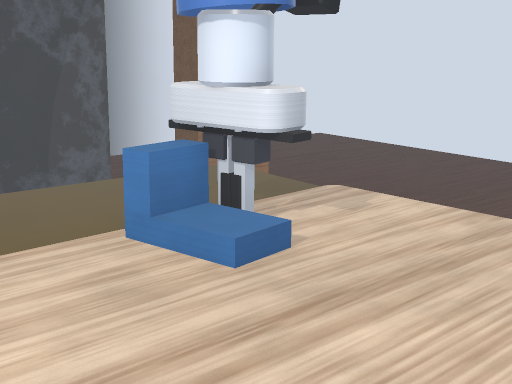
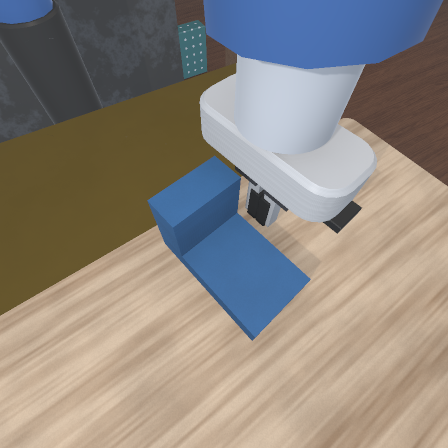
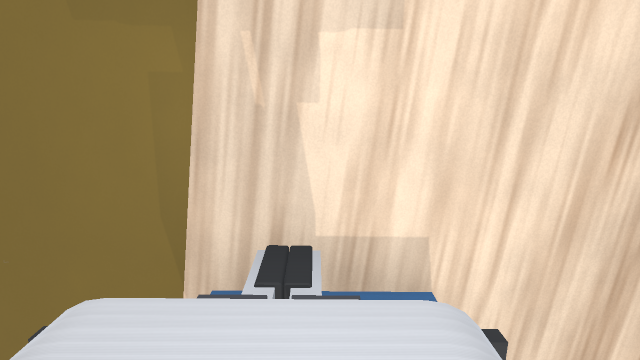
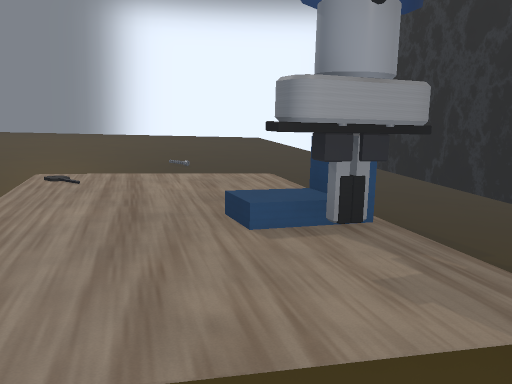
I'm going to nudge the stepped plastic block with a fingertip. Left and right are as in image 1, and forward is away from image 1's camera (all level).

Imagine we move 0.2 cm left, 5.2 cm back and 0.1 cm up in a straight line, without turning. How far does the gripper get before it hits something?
About 1.2 cm
